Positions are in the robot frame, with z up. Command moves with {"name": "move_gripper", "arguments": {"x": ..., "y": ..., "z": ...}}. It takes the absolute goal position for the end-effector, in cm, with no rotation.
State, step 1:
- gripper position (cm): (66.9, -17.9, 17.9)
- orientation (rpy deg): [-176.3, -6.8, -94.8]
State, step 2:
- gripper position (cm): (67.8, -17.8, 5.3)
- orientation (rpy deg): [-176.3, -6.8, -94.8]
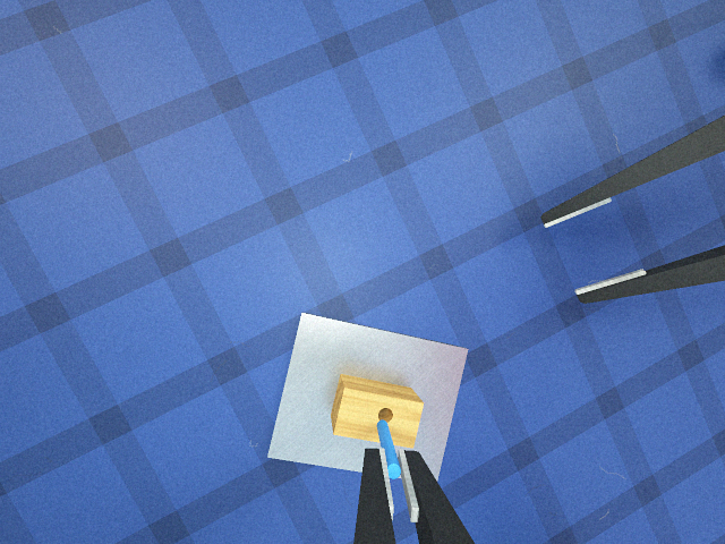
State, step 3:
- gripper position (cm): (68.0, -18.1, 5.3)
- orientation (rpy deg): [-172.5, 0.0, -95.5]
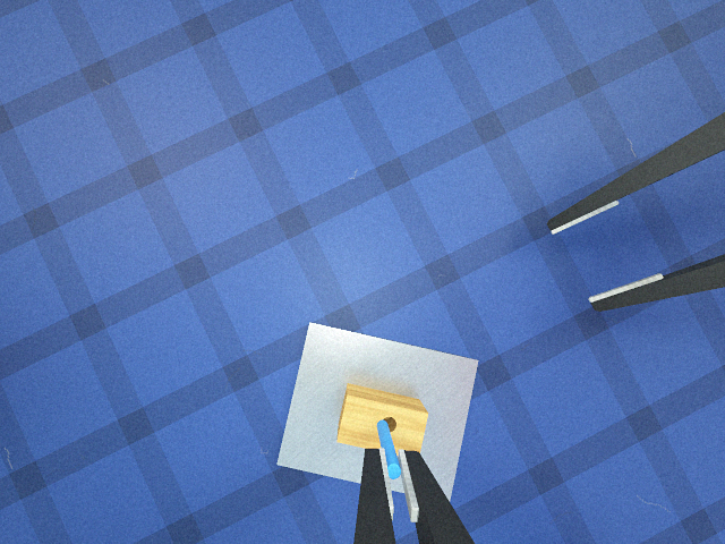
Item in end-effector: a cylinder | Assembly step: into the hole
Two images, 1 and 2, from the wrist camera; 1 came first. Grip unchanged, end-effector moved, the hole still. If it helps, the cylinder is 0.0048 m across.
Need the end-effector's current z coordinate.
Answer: 5.3 cm
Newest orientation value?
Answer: [-172.5, 0.0, -95.5]
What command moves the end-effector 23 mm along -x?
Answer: {"name": "move_gripper", "arguments": {"x": 65.7, "y": -18.1, "z": 5.3}}
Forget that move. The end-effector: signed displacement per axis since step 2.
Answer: (0.2, -0.3, 0.0)
